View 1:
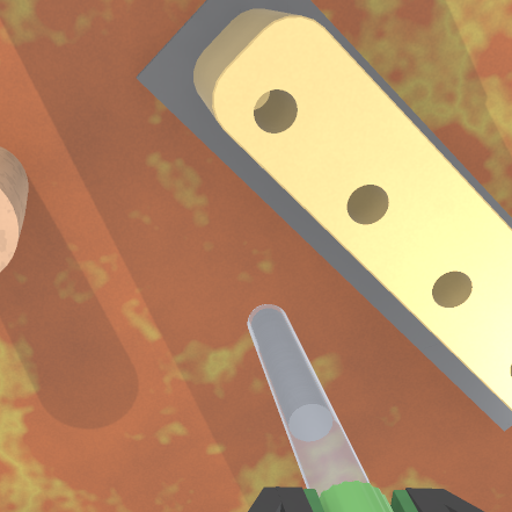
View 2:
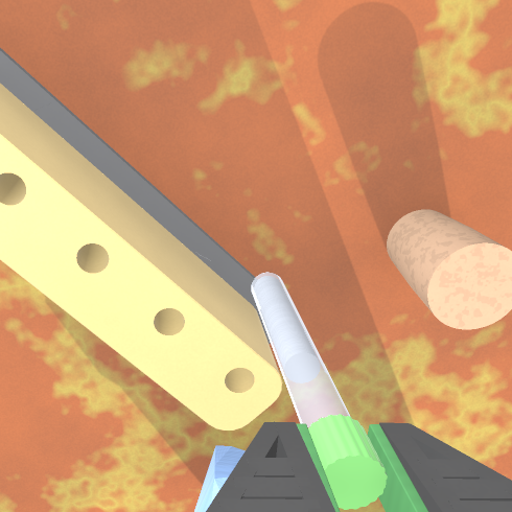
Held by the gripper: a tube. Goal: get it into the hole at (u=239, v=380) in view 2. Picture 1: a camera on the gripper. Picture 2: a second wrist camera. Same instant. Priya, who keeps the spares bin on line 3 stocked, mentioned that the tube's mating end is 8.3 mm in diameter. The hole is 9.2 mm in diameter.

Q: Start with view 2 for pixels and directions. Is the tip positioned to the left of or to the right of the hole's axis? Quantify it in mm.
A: right, 15.1 mm
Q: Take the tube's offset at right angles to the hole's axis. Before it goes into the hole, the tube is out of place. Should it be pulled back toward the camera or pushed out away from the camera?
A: Pushed out
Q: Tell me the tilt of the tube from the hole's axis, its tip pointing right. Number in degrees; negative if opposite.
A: 0
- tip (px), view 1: x=266, y=320
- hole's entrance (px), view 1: x=275, y=111
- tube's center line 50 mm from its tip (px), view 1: x=333, y=476
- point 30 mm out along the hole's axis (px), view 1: x=311, y=141
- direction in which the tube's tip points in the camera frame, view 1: [0.00, -0.35, 0.94]
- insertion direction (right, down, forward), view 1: [0.00, -0.35, 0.94]
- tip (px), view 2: x=266, y=285
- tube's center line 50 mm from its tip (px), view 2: x=321, y=411
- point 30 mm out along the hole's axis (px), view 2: x=256, y=449
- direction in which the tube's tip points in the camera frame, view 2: [0.00, -0.35, 0.94]
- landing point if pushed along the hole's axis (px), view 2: x=255, y=259
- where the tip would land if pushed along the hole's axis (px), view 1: x=252, y=288
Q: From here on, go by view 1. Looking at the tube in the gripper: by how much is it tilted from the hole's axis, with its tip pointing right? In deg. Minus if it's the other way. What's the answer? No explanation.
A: 0
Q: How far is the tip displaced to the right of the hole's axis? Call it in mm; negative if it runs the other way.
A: -2.3
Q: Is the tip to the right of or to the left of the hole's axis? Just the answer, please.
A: left
